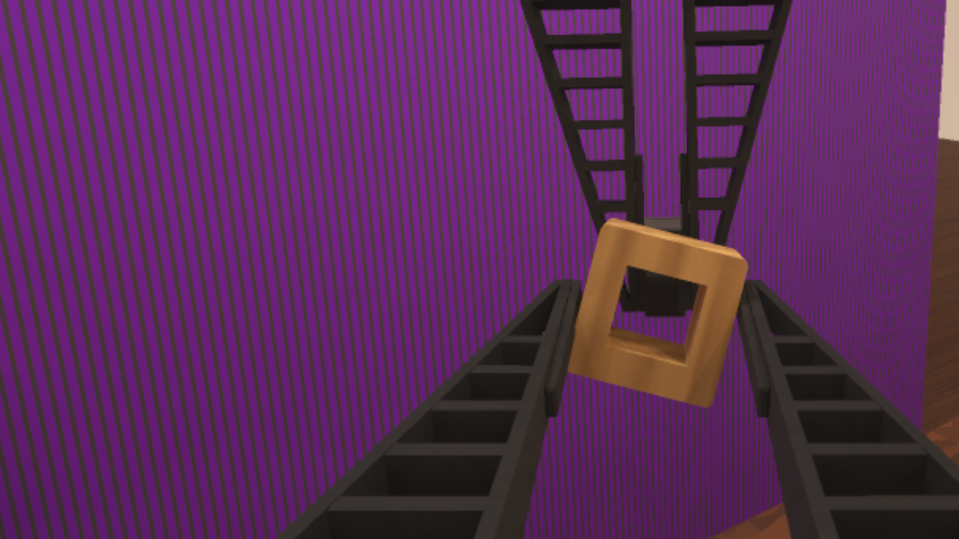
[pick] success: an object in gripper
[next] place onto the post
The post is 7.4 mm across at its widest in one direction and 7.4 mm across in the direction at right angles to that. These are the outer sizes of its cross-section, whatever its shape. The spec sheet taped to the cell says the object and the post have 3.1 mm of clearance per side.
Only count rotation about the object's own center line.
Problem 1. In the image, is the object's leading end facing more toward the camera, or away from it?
away
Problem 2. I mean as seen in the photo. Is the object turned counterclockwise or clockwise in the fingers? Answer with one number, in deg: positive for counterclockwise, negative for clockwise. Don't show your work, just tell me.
-14
